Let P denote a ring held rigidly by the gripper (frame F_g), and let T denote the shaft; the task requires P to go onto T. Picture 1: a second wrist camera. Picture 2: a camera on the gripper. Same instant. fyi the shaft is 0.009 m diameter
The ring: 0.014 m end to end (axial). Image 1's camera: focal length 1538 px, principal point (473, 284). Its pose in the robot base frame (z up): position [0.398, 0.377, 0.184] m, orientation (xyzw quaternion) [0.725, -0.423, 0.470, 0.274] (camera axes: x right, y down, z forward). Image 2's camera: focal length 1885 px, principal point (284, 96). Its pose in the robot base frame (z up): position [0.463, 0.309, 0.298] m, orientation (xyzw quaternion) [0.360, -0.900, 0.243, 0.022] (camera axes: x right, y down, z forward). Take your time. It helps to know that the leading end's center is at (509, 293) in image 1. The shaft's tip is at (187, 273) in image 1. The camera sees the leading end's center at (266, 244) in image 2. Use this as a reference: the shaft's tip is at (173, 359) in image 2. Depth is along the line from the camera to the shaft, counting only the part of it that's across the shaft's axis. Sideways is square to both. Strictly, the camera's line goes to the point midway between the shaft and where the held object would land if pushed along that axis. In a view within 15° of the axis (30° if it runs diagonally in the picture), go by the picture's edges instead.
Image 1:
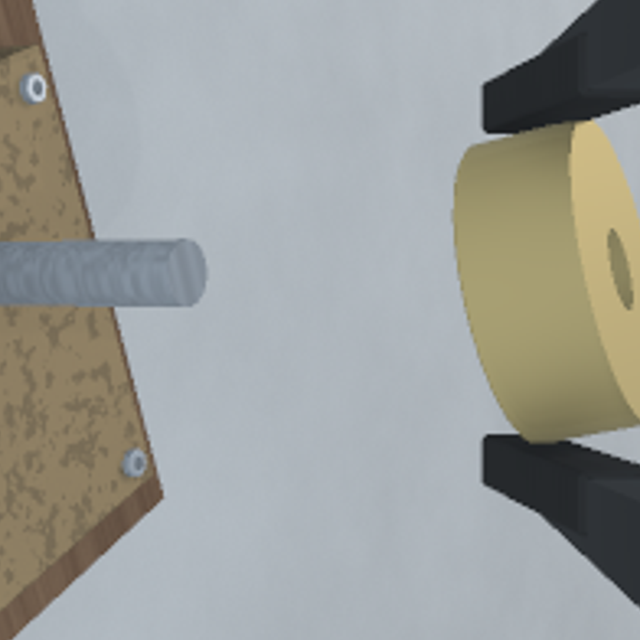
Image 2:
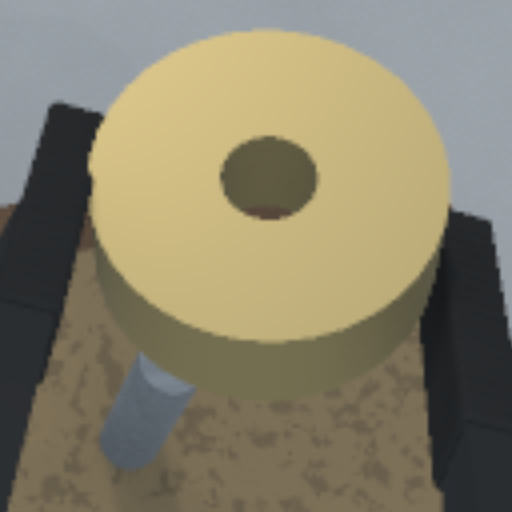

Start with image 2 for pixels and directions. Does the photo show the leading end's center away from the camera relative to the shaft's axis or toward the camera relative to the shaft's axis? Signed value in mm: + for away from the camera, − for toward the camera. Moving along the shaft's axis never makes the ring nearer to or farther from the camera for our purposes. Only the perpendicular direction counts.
-0.4

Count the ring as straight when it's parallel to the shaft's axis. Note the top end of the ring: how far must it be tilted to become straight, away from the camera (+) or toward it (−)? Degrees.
-3°

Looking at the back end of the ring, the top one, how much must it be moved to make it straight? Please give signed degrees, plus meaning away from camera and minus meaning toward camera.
-3°

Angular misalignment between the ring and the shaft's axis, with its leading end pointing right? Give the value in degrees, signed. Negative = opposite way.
13

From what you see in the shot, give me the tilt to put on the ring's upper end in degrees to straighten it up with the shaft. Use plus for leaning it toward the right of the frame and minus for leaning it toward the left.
13°

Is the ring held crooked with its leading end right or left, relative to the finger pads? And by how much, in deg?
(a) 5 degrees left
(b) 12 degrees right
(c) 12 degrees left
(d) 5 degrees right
b
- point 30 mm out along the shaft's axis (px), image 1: (388, 272)
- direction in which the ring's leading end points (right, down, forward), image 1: [-0.93, 0.21, 0.30]
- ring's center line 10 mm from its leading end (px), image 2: (268, 197)
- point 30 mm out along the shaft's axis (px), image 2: (216, 281)
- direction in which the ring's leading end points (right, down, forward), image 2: [-0.03, 0.56, 0.83]
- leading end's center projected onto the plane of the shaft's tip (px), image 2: (191, 373)
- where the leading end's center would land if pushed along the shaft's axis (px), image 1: (182, 292)

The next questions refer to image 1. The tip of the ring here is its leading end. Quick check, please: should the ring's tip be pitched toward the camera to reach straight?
No

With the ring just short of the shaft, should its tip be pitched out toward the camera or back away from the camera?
Back away from the camera
